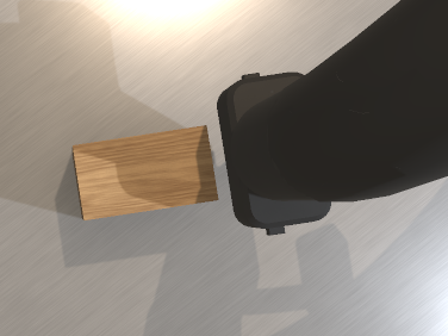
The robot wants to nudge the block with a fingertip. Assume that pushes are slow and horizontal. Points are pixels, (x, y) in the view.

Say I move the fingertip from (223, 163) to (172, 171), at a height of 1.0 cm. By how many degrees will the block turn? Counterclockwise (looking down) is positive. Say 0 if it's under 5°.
0
